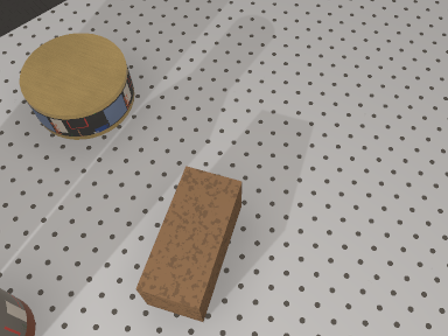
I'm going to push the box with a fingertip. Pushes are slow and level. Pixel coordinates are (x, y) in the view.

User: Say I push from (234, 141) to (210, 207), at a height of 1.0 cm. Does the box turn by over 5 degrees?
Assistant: No
